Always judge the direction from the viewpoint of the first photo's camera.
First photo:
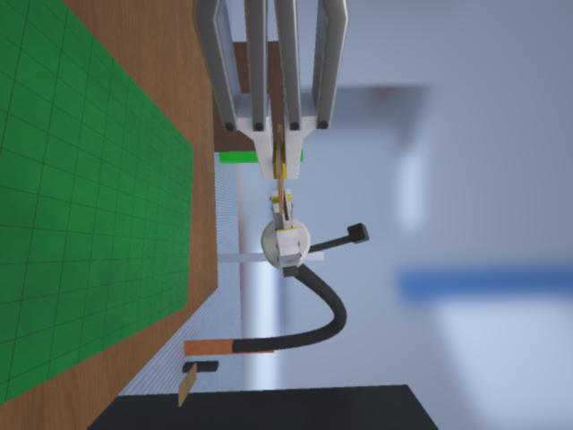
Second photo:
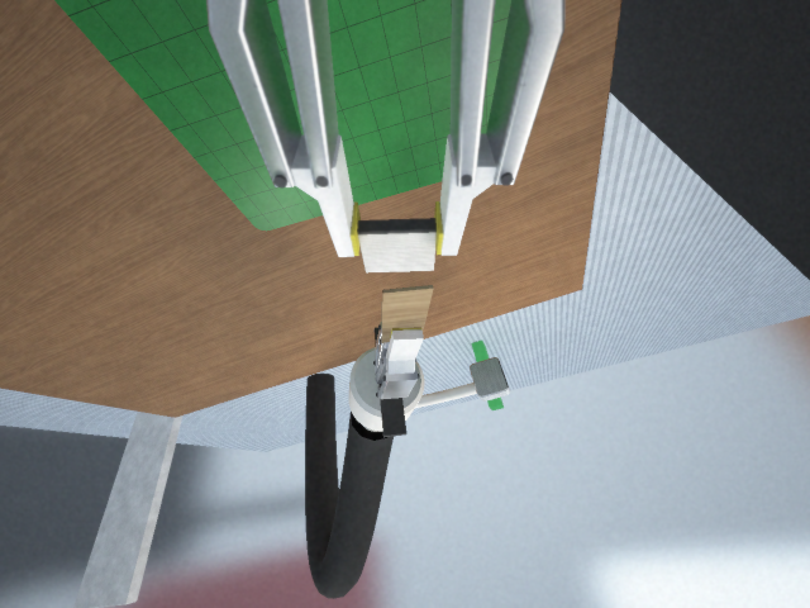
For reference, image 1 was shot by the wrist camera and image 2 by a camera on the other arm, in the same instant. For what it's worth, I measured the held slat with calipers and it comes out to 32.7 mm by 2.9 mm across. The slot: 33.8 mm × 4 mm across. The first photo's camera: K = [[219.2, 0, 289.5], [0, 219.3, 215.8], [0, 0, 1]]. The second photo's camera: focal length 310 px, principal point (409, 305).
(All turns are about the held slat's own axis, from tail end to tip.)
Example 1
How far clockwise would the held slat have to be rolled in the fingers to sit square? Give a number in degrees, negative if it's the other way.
-2.6
